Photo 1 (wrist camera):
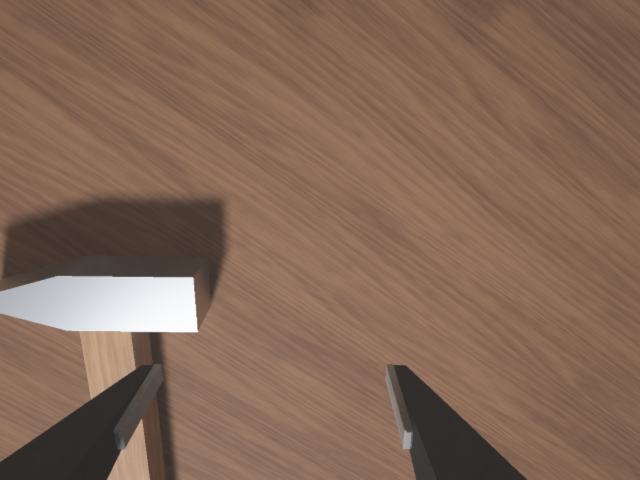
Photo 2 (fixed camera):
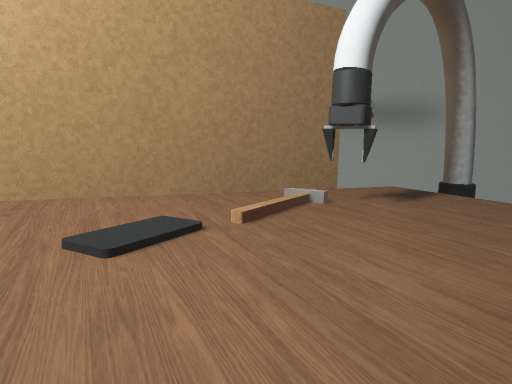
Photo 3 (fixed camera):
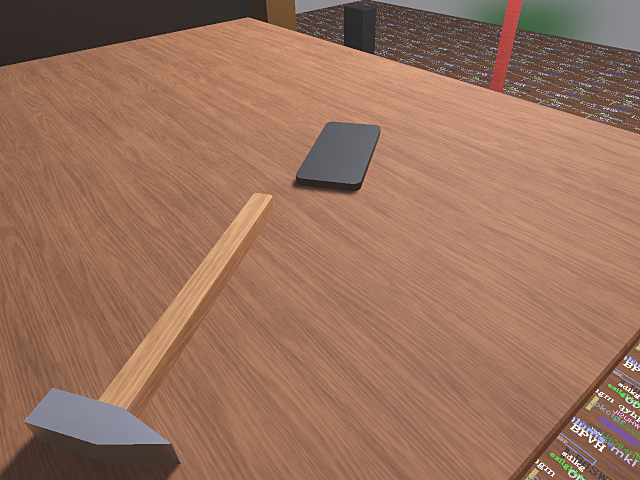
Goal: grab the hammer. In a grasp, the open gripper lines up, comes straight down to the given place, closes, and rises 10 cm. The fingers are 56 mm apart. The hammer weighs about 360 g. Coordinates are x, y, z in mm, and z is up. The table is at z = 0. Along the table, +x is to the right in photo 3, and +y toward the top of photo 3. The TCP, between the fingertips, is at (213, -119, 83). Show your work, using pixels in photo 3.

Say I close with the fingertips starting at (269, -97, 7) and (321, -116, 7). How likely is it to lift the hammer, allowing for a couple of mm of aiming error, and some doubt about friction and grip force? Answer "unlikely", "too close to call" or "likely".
Open fingertips: (90, 388) and (161, 413)
Their height above the table: 7 mm
Way in: clear.
The fingers overlap it by 11 mm from their tips.
Width at the pads: 20 mm
Once gripped, the pads press on it head-on.
Weight: about 360 g
Center of mass: (118, 400), 4 mm horizontally from the middle of where it's gripped
The pads can hold that.
Answer: likely
